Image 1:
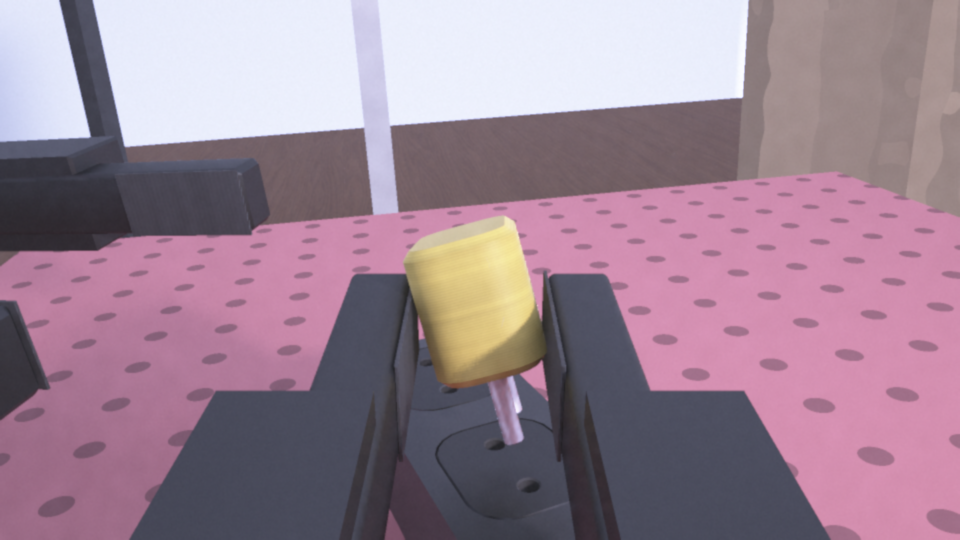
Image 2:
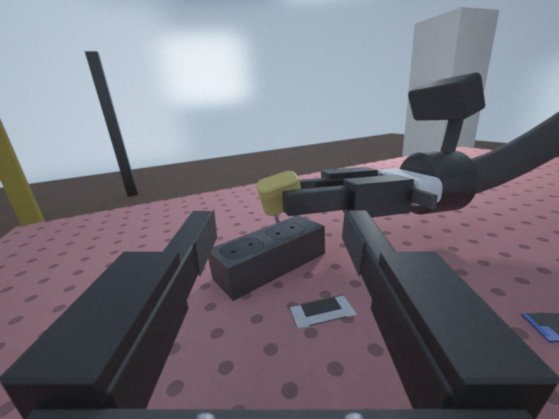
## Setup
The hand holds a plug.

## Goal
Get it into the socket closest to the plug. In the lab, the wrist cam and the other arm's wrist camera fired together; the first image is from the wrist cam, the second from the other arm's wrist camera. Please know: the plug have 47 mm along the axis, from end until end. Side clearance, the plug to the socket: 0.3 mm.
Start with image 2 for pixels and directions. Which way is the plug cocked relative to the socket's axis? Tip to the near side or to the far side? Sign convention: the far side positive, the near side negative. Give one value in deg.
15
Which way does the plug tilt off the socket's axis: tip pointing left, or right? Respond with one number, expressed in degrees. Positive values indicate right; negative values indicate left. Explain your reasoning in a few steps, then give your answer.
Tip at [286, 219]
30 mm back along its center line: [280, 195]
If it were straight, that would be at [284, 191]
The difference has a component of 4.5 px left
At about 1.03 px/mm, that's 4.5 / 1.03 = 4.4 mm
Its tail end leans asin(4.4 / 30) = 8° that way, so its tip points right
So: 8
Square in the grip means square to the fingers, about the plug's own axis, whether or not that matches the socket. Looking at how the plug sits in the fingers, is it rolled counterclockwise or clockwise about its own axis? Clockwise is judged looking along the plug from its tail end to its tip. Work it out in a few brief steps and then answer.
Across its tip, its midline runs from [276, 222] to [297, 215]
Square in the fingers, that would run from [276, 223] to [297, 215]
So it's rolled about 2° clockwise
So: clockwise
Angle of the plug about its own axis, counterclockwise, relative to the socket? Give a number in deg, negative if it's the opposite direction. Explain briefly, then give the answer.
Across its tip, its midline runs from [276, 222] to [297, 215]
Matched to the socket, that would run from [278, 225] to [294, 213]
So it's rolled about 23° clockwise
So: -23
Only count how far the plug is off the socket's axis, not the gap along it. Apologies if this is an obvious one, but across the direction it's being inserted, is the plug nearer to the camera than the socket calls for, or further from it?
further
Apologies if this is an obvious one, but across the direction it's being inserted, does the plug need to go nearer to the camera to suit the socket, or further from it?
nearer
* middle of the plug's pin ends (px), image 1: [514, 426]
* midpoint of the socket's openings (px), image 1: [511, 463]
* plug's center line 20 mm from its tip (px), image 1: [491, 345]
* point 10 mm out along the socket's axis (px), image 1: [509, 427]
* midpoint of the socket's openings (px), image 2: [285, 230]
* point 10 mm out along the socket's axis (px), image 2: [284, 221]
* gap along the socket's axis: 11.8 mm
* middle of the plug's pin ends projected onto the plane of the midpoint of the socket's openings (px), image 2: [287, 229]
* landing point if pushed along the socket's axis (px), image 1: [516, 469]
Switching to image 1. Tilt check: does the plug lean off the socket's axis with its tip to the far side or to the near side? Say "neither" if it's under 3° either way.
near side
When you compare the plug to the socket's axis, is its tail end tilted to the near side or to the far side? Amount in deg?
12° to the far side
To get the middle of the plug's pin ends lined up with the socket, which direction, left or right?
left
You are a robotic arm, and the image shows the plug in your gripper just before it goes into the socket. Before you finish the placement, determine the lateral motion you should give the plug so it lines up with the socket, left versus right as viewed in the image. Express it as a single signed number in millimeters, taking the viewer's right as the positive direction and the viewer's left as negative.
-1.1 mm
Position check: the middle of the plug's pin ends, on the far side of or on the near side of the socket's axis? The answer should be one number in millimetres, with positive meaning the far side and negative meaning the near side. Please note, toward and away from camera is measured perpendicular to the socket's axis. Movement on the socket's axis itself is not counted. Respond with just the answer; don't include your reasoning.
-2.6
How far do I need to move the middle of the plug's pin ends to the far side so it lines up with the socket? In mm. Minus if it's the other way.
2.6
